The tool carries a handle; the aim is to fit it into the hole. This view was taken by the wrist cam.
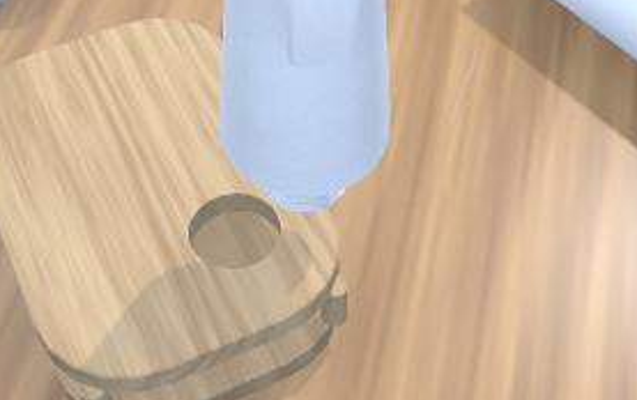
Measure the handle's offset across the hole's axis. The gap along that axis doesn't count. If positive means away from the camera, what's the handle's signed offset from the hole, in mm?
+1.8 mm

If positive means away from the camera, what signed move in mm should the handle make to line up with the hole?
-1.8 mm

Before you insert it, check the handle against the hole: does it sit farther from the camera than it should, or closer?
Farther

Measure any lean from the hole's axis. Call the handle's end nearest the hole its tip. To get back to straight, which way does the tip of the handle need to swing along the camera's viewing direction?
Toward the camera

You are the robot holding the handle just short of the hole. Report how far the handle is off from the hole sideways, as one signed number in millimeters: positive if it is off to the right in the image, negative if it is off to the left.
+13.3 mm

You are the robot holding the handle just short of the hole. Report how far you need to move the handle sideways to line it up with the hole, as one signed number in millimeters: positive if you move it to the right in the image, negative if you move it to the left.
-13.3 mm

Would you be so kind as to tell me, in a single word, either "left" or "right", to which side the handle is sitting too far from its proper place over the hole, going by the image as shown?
right
